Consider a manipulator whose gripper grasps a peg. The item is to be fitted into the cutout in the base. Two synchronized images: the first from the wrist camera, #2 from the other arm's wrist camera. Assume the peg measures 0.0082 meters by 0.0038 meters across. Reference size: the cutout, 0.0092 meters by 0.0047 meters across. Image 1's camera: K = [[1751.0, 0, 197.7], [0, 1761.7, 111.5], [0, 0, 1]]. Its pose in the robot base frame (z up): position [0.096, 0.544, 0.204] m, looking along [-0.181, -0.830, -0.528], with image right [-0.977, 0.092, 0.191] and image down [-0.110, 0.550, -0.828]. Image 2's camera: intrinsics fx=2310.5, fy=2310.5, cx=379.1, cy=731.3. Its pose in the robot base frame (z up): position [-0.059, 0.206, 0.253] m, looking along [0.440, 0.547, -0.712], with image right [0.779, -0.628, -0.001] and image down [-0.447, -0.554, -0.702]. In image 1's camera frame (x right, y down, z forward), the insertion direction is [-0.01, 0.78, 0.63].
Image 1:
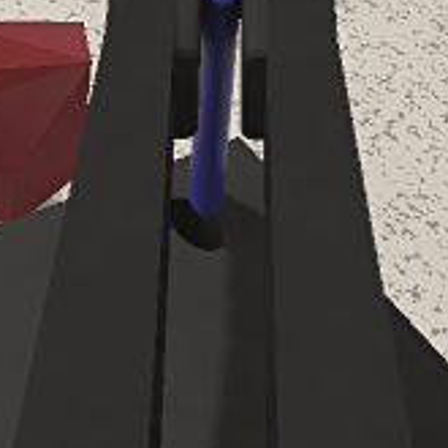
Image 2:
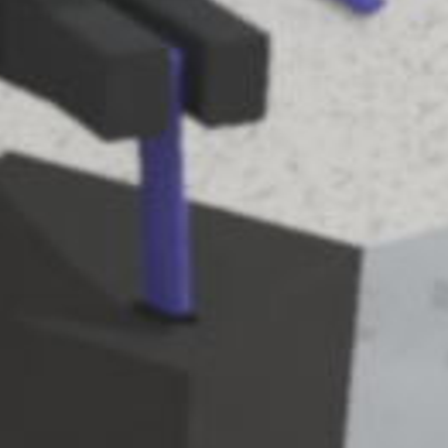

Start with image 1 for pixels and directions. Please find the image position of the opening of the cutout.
(195, 223)
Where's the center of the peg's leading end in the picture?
(206, 192)
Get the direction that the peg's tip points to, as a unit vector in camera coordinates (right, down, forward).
[-0.05, 0.73, 0.68]
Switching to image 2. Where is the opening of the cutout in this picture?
(163, 313)
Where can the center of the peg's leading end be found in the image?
(166, 305)
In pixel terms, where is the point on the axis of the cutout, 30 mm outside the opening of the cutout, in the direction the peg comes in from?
(174, 58)
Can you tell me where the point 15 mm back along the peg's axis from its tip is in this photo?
(161, 177)
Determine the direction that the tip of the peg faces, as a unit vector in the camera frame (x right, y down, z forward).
[-0.01, 0.85, 0.53]
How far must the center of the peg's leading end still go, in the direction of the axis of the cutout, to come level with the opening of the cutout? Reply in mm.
2 mm
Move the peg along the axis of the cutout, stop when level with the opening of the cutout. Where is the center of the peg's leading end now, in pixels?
(165, 323)
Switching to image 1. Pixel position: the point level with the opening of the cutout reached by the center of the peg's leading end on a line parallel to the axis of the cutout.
(205, 208)
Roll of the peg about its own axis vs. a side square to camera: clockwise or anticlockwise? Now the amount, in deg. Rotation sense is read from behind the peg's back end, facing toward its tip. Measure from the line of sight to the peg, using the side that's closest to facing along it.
anticlockwise, 2°
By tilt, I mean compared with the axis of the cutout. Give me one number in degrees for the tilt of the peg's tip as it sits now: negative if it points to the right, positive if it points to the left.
+3°
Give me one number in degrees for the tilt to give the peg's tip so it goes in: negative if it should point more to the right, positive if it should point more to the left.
-3°
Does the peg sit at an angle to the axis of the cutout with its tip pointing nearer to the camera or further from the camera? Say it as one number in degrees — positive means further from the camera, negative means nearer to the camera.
4
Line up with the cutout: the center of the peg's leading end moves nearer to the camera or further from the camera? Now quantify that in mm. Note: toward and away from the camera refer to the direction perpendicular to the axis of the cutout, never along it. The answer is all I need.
nearer, 2 mm
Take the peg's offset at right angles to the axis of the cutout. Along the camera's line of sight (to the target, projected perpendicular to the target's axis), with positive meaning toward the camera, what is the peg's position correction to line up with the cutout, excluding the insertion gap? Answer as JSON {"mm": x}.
{"mm": 2}
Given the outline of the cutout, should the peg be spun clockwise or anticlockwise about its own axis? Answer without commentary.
anticlockwise
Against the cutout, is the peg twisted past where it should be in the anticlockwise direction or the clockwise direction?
clockwise
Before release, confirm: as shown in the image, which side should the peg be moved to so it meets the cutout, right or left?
Left
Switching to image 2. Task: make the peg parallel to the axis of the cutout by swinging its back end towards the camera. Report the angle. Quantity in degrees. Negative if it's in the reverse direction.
2
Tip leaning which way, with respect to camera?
Toward the camera.
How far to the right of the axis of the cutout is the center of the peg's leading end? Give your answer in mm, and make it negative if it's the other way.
0
